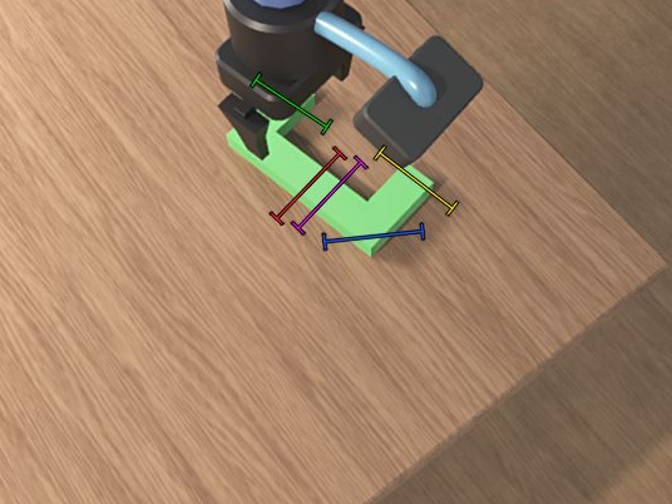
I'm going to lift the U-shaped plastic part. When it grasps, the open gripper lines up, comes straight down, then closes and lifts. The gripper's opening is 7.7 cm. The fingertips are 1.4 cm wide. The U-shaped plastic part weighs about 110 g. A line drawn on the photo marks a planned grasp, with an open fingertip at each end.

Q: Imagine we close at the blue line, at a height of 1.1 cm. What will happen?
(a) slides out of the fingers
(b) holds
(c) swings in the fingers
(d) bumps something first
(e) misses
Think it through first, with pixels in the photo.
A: Open fingertips: (324, 241) and (422, 231)
Way in: clear.
The fingers overlap it by 0.6 cm from their tips.
They meet a corner or a slope.
That's too steep for friction to hold.
Answer: a
